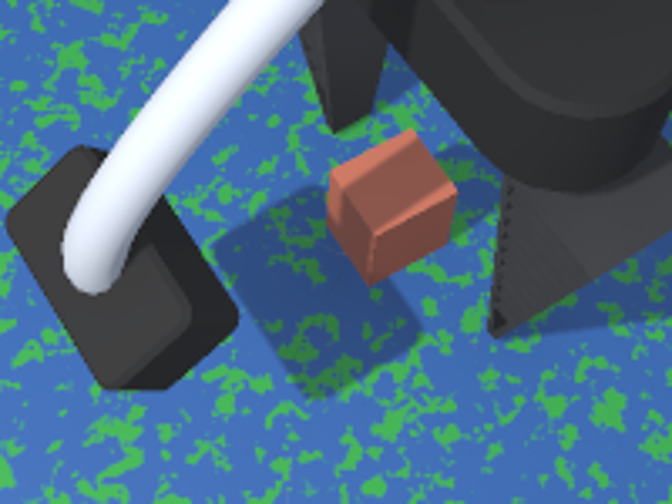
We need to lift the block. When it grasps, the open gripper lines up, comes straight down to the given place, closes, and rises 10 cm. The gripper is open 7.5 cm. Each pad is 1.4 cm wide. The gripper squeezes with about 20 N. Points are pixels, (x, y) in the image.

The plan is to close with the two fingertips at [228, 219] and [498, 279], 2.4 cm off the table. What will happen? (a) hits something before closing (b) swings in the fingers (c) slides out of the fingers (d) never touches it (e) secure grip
c
